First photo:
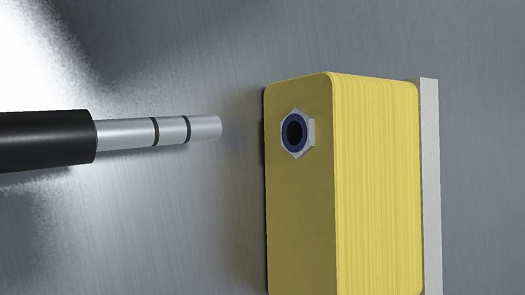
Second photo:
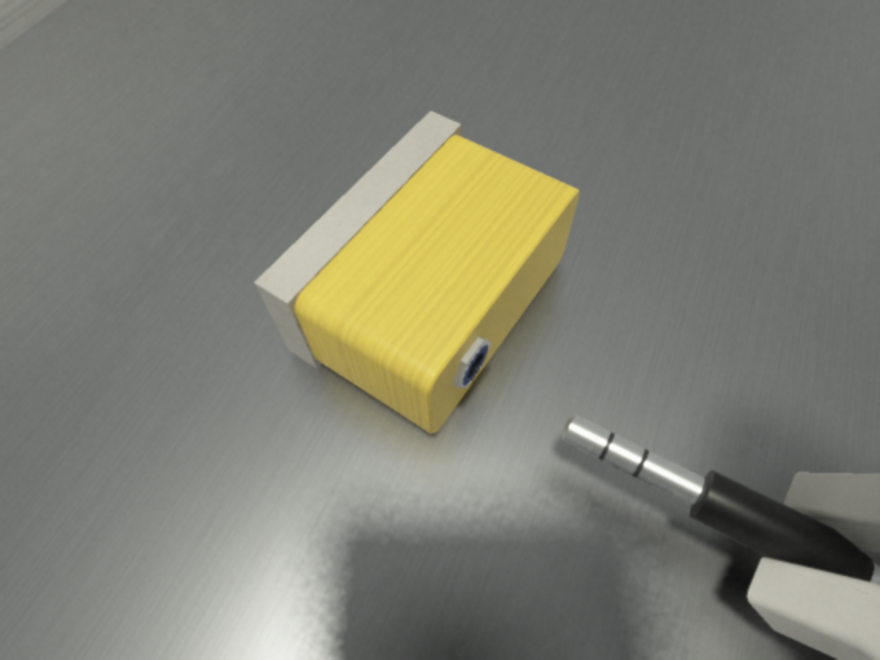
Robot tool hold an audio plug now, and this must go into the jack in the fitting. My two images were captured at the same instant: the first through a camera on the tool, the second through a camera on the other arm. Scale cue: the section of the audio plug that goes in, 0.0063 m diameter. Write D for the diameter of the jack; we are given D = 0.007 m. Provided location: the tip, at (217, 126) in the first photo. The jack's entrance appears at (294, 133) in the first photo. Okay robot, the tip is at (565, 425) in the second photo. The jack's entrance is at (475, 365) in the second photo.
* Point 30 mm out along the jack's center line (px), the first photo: (197, 133)
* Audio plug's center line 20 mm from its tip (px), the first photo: (137, 132)
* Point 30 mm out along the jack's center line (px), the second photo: (591, 433)
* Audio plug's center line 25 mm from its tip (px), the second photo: (677, 481)
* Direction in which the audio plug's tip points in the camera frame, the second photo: [-0.86, -0.41, 0.29]
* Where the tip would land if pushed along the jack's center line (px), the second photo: (472, 370)
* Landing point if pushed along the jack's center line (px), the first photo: (294, 127)

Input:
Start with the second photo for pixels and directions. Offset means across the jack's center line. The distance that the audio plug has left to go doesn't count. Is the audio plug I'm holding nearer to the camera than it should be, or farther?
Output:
It's nearer than it should be.

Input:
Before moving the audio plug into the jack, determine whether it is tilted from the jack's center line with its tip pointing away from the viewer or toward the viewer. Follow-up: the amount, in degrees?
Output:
0°

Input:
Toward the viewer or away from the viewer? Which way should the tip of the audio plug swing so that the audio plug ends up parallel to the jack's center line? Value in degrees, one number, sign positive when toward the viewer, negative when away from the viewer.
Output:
0

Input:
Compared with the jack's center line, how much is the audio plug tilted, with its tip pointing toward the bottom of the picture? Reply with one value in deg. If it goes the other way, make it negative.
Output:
+4

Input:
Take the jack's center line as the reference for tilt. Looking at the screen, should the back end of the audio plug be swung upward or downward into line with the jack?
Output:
downward

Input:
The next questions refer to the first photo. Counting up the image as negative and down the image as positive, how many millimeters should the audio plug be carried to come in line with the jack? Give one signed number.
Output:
+1.6 mm

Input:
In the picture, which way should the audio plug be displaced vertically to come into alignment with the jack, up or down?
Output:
Down

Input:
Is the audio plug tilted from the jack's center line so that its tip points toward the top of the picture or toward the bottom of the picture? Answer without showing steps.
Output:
Up
